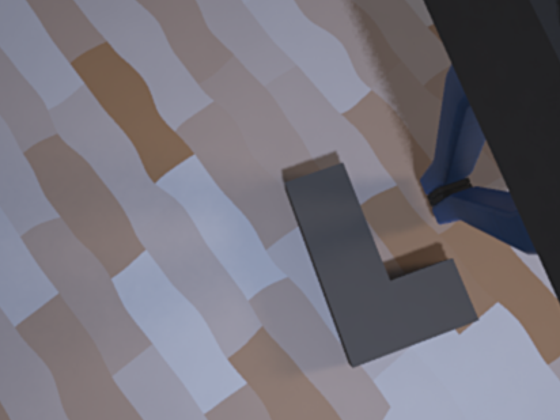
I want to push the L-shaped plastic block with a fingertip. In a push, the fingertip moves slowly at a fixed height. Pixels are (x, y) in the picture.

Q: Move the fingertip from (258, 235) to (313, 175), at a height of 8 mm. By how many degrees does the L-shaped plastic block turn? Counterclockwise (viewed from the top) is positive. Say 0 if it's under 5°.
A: -21
